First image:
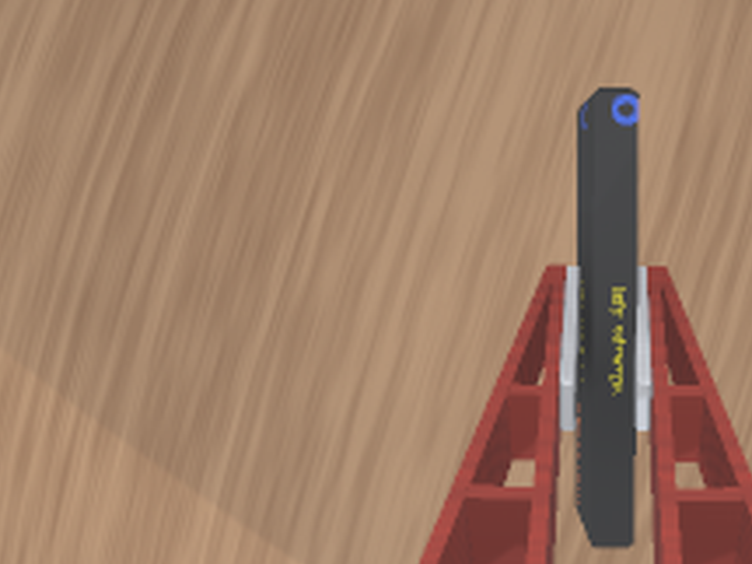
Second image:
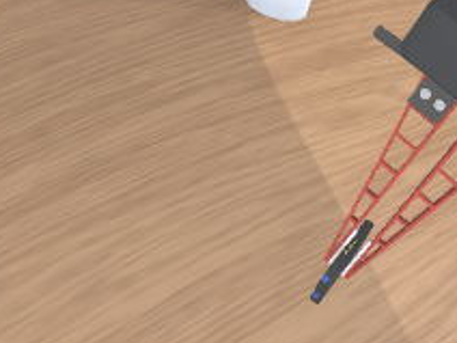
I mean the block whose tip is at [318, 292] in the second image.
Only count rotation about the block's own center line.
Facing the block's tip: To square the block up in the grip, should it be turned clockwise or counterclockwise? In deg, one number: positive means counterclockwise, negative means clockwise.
-8.3
